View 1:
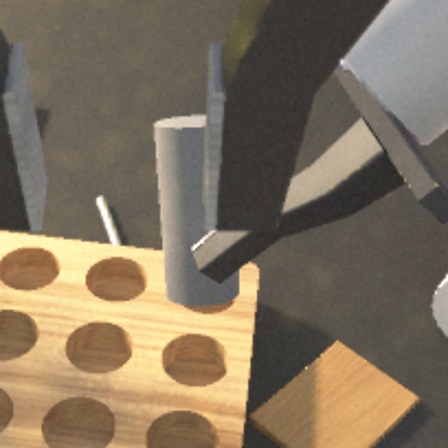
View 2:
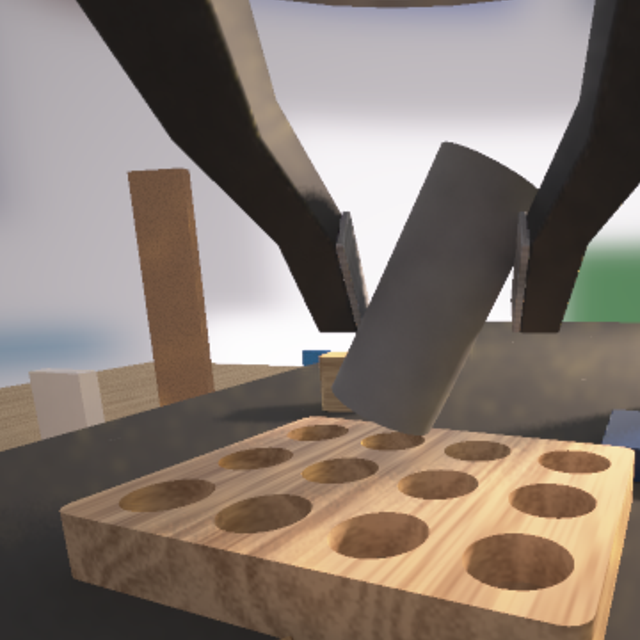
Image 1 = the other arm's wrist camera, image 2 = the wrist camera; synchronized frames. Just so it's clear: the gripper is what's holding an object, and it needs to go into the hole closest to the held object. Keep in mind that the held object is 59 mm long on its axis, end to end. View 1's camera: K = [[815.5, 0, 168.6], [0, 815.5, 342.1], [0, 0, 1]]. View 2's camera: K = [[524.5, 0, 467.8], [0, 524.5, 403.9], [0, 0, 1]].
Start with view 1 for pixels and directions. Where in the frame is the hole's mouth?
(195, 359)
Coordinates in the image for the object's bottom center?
(202, 293)
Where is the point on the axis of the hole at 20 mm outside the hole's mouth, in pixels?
(198, 324)
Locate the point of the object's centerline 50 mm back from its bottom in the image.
(195, 148)
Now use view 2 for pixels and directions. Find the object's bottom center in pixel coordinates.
(382, 408)
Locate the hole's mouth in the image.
(378, 533)
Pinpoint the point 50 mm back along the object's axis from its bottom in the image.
(476, 211)
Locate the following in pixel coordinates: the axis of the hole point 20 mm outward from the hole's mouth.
(375, 459)
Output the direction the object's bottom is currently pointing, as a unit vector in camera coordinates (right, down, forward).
[-0.45, 0.87, 0.21]
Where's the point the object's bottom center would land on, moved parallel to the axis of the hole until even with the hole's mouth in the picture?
(387, 535)
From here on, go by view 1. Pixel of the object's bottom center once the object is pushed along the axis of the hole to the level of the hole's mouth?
(197, 354)
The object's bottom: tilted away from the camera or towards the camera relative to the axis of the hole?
Towards
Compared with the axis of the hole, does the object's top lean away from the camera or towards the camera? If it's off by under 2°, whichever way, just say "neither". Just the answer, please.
Away
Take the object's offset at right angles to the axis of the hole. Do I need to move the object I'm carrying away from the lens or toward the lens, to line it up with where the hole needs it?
I need to move it toward the lens.
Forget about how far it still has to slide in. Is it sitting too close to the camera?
No
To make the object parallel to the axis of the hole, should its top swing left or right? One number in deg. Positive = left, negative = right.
-8
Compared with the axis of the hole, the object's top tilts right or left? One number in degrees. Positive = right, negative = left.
-8
